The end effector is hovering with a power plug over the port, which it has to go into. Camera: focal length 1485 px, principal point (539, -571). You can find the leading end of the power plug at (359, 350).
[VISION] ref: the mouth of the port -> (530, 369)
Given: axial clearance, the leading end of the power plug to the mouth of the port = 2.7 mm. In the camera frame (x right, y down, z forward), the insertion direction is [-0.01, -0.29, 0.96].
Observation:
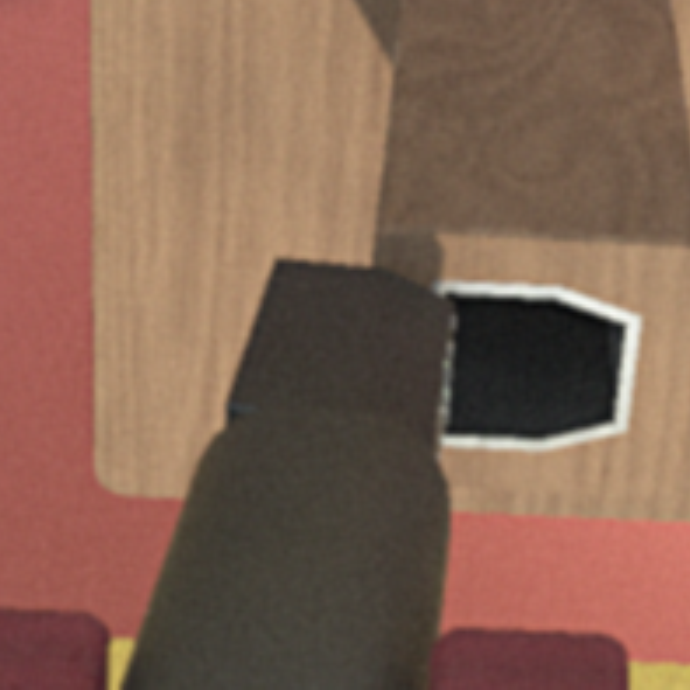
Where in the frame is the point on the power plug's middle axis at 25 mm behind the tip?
(286, 671)

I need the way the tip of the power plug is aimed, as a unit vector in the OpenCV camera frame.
[0.04, -0.08, 1.00]

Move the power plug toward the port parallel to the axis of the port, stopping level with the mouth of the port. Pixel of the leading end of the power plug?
(363, 317)

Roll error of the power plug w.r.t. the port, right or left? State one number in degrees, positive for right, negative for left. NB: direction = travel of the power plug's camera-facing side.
0

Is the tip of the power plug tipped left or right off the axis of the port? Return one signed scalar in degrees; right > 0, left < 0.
+4

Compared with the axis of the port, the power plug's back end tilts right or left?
left

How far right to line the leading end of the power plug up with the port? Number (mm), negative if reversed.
+12.4

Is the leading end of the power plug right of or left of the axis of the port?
left

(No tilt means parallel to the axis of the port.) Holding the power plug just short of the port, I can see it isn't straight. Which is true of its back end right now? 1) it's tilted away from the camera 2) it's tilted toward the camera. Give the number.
2

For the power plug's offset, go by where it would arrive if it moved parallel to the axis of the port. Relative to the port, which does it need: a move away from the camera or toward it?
away

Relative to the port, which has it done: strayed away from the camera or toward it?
toward

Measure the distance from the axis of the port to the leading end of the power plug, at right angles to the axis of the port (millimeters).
13.1 mm
